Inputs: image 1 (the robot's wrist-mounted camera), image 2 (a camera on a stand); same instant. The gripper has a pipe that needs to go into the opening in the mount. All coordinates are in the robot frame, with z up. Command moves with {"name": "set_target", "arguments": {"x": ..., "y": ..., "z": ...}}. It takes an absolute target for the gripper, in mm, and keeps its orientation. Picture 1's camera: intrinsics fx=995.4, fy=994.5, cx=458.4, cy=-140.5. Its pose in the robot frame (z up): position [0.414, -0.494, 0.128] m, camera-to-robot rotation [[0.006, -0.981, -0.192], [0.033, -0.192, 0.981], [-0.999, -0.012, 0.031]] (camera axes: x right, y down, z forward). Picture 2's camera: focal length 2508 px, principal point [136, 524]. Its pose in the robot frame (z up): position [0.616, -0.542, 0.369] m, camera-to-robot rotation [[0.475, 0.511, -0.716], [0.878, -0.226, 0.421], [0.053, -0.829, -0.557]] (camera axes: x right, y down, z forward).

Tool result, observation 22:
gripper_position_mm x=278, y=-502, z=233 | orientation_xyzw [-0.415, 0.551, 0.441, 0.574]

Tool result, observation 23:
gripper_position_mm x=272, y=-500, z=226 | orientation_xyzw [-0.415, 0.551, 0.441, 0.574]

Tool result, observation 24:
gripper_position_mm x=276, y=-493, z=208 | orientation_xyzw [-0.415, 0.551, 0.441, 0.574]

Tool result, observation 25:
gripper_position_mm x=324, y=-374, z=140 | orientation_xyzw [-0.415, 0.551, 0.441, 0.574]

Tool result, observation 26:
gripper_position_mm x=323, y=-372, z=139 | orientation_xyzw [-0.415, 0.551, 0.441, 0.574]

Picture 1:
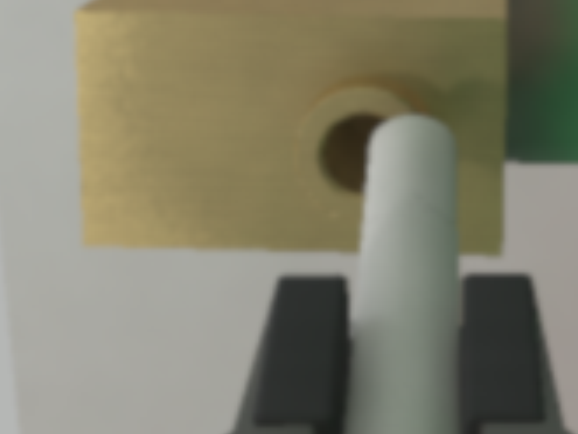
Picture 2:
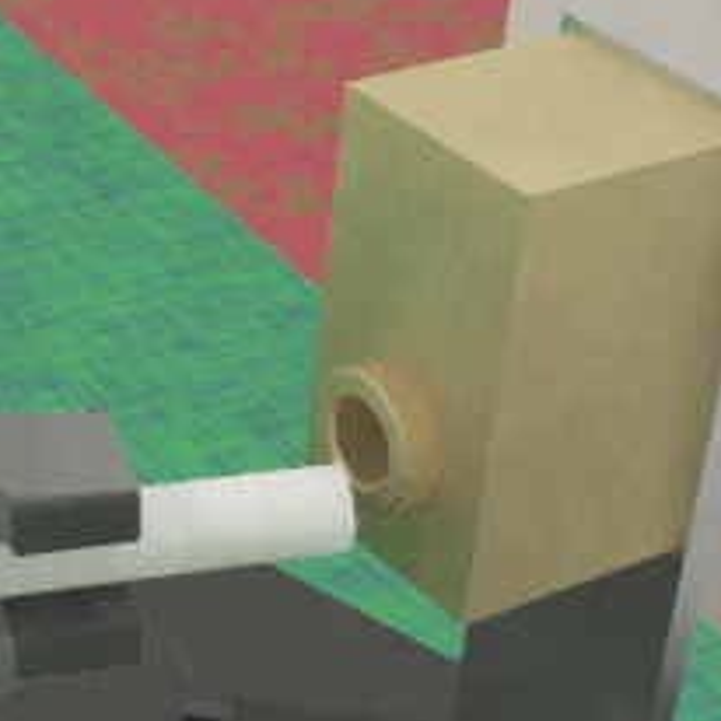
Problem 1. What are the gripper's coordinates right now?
x=323, y=-372, z=139
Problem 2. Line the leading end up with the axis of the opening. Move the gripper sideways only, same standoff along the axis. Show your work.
Now at x=323, y=-372, z=139
Move by x=-4, y=0, z=9
x: 323 - 4 = 319
y: -372 + 0 = -372
z: 139 + 9 = 148
Final answer: {"name": "set_target", "arguments": {"x": 319, "y": -372, "z": 148}}
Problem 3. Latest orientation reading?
[-0.415, 0.551, 0.441, 0.574]
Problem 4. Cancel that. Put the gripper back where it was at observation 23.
{"name": "set_target", "arguments": {"x": 272, "y": -500, "z": 226}}
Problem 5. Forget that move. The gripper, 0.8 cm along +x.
{"name": "set_target", "arguments": {"x": 331, "y": -372, "z": 139}}
